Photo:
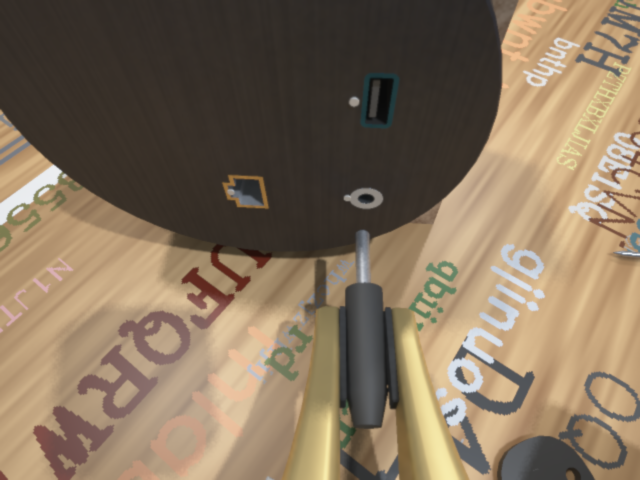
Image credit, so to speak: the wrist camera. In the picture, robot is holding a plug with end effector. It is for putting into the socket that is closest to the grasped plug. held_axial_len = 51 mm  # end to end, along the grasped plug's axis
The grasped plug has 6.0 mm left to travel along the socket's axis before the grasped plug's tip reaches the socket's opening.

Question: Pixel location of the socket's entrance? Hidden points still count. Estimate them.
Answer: [366, 198]
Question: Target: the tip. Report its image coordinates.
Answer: [362, 232]
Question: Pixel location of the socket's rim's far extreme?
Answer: [366, 203]
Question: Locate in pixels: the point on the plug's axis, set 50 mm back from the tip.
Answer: [367, 420]
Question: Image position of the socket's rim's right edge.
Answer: [374, 198]
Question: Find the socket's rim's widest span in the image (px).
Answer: 17 px
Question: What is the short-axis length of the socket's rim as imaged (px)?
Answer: 10 px
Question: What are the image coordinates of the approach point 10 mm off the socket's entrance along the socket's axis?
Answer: [365, 229]
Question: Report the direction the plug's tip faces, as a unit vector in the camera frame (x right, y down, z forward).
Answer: [0.03, -0.85, 0.52]
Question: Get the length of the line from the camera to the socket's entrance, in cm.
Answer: 12.1 cm
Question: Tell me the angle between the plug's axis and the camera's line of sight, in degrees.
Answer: 57.8 degrees
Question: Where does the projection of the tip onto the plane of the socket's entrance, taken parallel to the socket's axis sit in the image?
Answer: [362, 215]
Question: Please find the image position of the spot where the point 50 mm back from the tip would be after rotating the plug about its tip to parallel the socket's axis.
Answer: [356, 419]
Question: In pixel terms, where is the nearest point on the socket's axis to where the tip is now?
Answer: [365, 216]
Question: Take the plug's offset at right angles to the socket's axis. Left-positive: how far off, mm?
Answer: 0.9 mm
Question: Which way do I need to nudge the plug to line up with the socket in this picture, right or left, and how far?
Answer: Right, 0.9 mm
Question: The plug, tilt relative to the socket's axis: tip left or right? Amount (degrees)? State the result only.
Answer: Left, 2.7 degrees
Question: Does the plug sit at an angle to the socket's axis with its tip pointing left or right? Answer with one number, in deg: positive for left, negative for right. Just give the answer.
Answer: 2.7
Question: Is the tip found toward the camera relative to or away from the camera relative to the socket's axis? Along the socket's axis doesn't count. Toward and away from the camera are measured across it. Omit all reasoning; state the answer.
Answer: Away
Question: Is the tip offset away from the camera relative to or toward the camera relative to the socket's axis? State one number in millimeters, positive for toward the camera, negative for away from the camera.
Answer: -8.0
